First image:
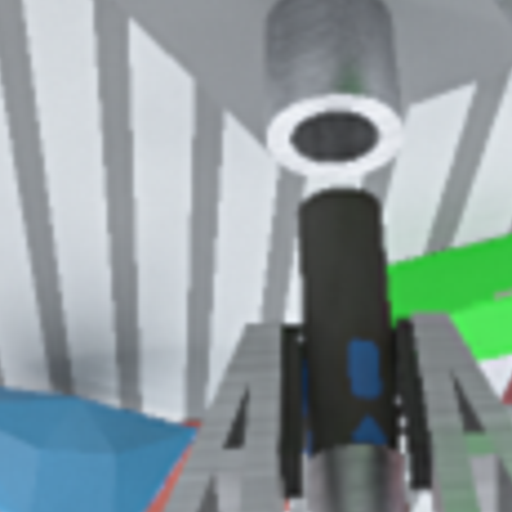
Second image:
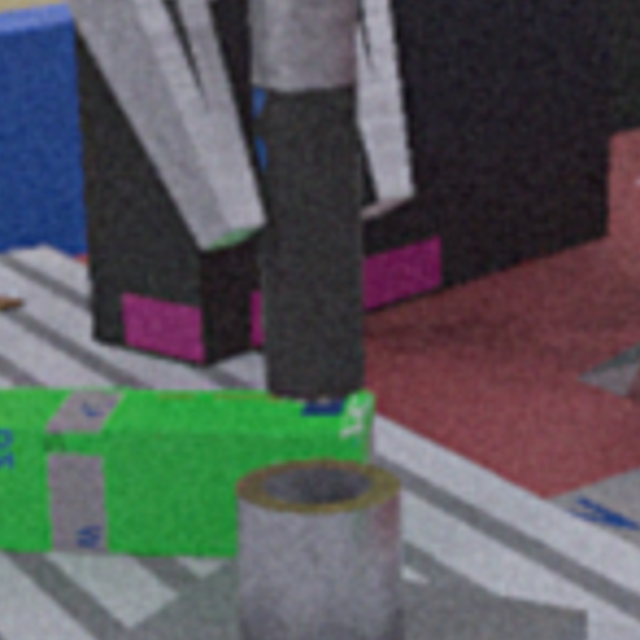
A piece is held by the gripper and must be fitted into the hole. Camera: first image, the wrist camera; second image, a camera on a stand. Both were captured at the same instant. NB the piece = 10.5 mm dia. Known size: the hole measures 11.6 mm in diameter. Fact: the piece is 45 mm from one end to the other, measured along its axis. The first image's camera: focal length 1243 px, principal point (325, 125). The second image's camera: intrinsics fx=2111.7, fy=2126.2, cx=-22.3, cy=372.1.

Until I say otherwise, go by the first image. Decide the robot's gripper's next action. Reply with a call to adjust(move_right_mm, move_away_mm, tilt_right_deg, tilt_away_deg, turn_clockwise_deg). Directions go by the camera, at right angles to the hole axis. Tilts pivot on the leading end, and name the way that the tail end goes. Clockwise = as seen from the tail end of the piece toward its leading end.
adjust(0.0, 0.0, 0, 0, 0)
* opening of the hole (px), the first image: (335, 137)
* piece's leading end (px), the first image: (339, 208)
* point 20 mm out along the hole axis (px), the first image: (343, 275)
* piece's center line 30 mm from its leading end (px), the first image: (354, 442)
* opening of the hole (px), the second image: (317, 485)
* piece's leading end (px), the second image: (314, 389)
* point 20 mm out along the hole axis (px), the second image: (312, 303)
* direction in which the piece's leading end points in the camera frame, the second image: [0.07, 0.96, 0.28]
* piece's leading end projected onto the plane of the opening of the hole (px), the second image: (317, 485)
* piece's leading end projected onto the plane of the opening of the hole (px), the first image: (335, 137)
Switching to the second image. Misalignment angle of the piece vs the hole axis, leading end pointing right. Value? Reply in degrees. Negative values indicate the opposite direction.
0.0
